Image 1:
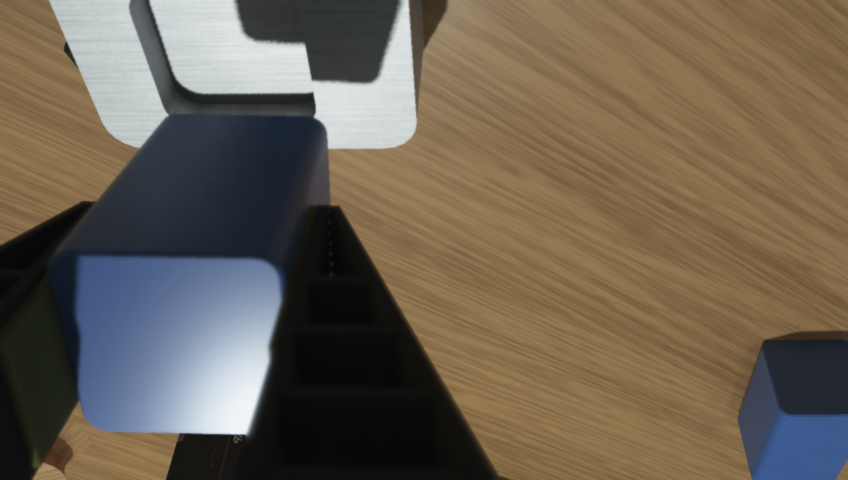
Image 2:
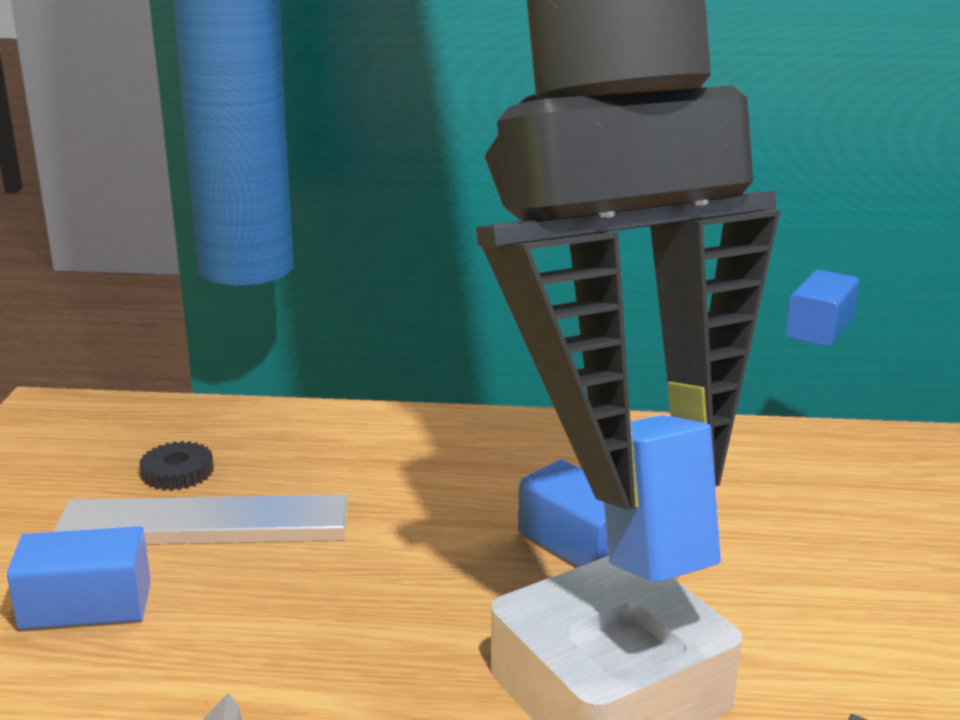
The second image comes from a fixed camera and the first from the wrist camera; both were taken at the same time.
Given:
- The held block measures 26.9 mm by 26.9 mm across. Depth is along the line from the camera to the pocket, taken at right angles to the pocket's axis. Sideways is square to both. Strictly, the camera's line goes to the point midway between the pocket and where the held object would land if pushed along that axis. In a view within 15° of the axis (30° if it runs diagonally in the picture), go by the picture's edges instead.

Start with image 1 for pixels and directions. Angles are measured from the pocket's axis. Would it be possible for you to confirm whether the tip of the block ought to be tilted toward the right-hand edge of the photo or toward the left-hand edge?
It ought to be tilted toward the left-hand edge.

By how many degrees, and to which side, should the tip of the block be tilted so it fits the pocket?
5° to the left

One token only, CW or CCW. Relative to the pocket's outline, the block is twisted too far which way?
CW

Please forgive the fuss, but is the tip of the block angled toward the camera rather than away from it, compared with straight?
No

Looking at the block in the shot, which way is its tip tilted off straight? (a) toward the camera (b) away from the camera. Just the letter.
b

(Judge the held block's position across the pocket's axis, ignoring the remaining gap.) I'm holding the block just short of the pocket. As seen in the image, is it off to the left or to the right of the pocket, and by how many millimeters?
To the right, 10.7 mm

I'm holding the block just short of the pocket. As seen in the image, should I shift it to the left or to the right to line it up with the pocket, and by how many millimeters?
To the left, 10.7 mm
